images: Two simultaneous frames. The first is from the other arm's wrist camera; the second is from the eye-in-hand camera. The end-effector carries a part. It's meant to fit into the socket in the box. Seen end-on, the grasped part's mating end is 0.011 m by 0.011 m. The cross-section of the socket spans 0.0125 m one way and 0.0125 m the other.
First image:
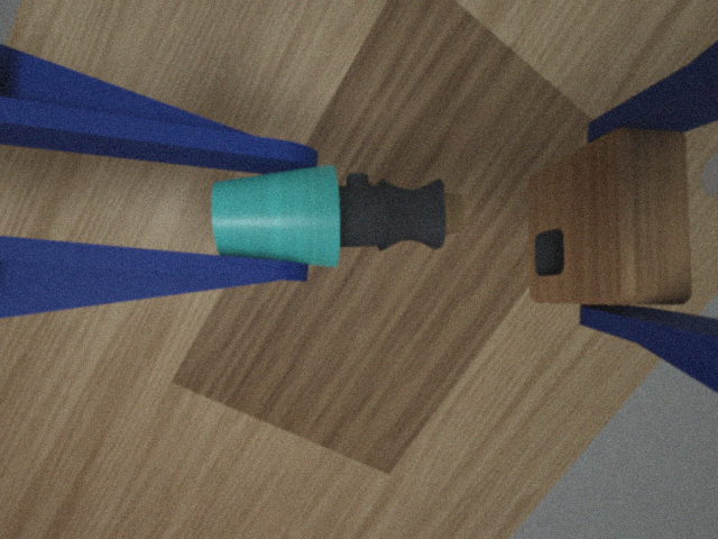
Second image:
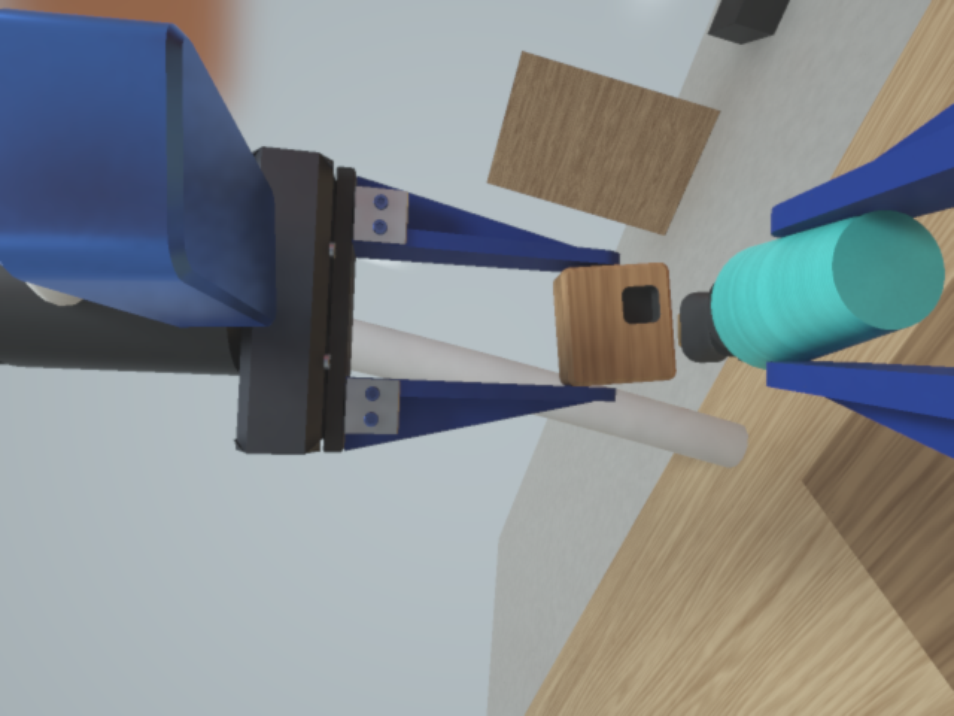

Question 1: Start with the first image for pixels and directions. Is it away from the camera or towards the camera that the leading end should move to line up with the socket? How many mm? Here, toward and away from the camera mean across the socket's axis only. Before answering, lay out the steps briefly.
The first image: leading end at [456, 214], socket at [548, 253]
The second image: leading end at [695, 330], socket at [641, 304]
Let g be the gap along the axis, d the offset away from the first image's camera, and s the offset downward in the first image
s ≈ -10.3 mm
In the first image it looks 24.7 mm out along the axis: 0.82 g + 0.57 d + 0.03 s = 24.7
In the second image it looks 11.2 mm out along the axis: 0.37 g + 0.82 d + 0.43 s = 11.2
Solving: g = 25.1 mm, d = 7.7 mm
So: towards, 7.7 mm

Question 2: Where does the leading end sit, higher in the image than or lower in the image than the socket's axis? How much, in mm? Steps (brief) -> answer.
Leading end at [456, 214], socket at [548, 253]
Gap along the axis ≈ 25.1 mm
Pushed straight in, it lands at [535, 217]
Its miss has a component of 35.5 px up in the image
Scale that way ≈ 3.45 px/mm
Offset = 35.5 / 3.45 = 10.3 mm
So: higher, 10.3 mm

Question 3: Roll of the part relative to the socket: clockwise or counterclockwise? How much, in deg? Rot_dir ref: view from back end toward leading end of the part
clockwise, 4 degrees

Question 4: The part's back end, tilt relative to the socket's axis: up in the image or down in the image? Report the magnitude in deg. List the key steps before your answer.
Leading end at [456, 214]
50 mm back along its center line: [282, 217]
If it were straight, that would be at [282, 207]
The difference has a component of 10.1 px down in the image
At about 3.71 px/mm, that's 10.1 / 3.71 = 2.7 mm
Its back end leans asin(2.7 / 50) = 3° that way, so its leading end points up in the image
So: down, 3 degrees

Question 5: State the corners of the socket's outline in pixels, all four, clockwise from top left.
[534, 234], [563, 227], [564, 273], [535, 276]

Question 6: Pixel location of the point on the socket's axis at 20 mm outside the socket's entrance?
[482, 251]

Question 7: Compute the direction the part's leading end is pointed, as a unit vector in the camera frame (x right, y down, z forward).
[0.99, -0.04, 0.15]

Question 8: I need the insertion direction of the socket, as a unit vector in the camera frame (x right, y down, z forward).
[0.99, 0.01, 0.14]

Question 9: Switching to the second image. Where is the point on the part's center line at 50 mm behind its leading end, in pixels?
[815, 292]

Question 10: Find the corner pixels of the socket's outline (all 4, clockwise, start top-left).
[621, 287], [657, 285], [660, 321], [624, 324]

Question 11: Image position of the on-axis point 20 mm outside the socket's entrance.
[665, 295]

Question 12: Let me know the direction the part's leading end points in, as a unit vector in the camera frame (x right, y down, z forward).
[-0.02, 0.07, 1.00]

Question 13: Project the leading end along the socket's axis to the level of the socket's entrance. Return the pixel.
[660, 337]

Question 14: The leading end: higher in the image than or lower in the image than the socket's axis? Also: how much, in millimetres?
lower, 12.5 mm

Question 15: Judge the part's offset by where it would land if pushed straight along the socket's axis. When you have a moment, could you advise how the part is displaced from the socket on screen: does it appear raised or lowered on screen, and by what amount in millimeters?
Lowered, 12.5 mm
